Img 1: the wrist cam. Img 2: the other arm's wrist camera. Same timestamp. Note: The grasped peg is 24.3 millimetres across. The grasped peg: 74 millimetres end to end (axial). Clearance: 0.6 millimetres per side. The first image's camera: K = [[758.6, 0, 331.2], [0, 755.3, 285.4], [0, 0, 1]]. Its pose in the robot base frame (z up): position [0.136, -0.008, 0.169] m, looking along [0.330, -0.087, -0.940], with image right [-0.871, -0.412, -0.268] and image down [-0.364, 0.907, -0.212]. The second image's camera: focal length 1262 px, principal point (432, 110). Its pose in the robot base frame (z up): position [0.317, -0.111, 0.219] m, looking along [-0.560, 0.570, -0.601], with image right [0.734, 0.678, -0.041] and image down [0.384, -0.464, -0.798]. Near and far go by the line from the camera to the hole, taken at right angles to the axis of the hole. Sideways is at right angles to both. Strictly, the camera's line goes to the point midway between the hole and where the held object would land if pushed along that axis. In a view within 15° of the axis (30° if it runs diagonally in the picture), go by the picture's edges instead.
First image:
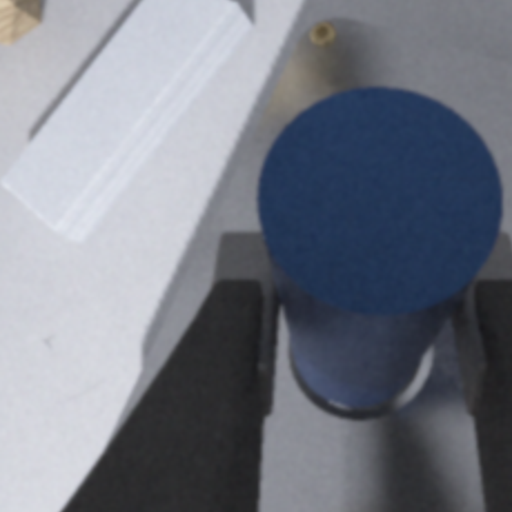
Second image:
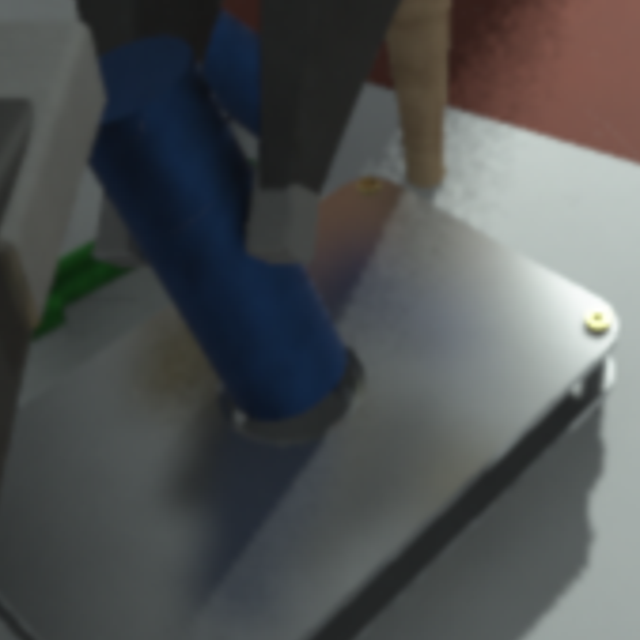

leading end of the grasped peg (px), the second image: (288, 372)
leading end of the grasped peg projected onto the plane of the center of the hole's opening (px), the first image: (360, 346)
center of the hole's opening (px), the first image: (359, 344)
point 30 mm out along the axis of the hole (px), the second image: (274, 277)

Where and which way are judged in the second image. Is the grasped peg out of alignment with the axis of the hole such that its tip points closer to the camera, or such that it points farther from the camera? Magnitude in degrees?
5 deg closer

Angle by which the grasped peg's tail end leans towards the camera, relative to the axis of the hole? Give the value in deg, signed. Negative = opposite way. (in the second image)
-5
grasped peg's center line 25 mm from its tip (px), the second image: (239, 284)
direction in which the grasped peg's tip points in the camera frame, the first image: [0.00, 0.27, 0.96]

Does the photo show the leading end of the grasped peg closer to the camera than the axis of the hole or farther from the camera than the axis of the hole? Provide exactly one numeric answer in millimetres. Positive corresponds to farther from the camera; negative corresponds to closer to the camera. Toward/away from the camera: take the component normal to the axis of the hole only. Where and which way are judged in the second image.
0
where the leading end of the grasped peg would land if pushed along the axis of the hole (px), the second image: (290, 384)

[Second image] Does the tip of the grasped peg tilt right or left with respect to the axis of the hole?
right
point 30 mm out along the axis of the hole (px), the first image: (314, 318)
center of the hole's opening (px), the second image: (291, 385)
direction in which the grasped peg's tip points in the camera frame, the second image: [0.31, 0.78, 0.55]
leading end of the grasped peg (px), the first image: (356, 343)

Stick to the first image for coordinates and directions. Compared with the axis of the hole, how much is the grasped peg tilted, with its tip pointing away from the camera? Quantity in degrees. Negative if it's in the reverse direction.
12

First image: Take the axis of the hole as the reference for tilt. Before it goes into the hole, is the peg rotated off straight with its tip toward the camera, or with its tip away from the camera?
It's rotated with its tip away from the camera.
